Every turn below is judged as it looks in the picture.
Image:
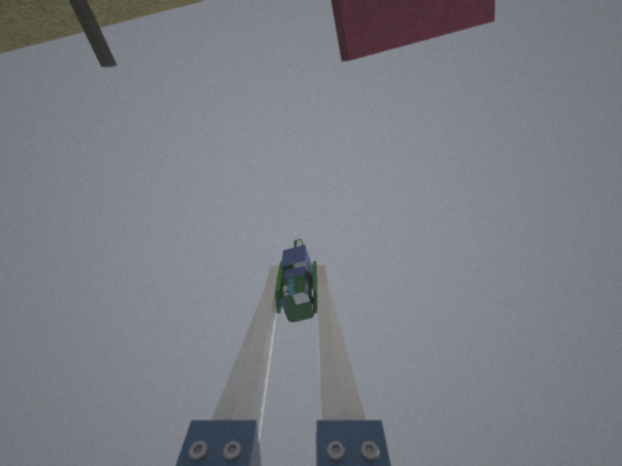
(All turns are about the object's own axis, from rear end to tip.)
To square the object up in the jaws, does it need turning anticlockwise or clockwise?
clockwise
